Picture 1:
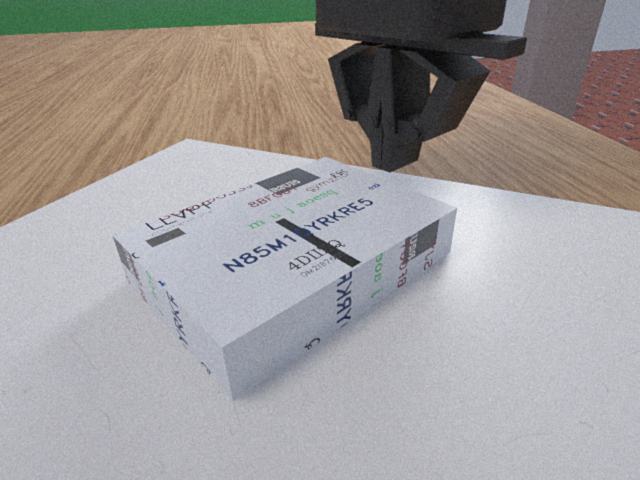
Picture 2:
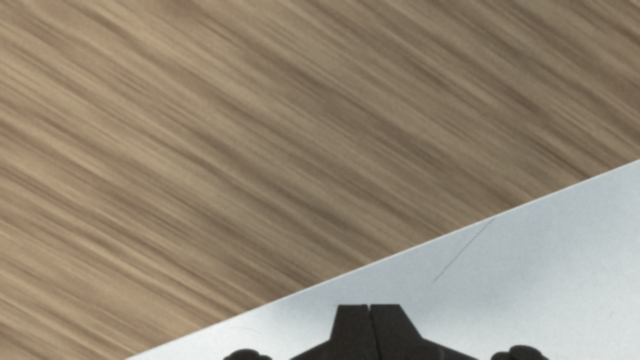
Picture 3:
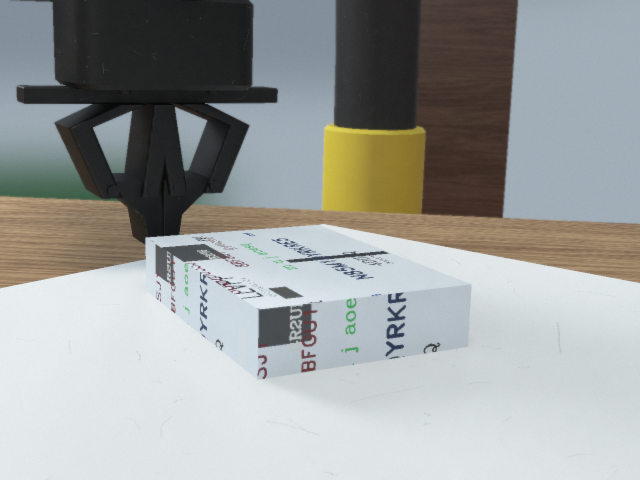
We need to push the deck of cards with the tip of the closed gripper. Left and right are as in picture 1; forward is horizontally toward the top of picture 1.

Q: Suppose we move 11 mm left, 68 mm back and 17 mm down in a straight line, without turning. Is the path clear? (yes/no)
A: no
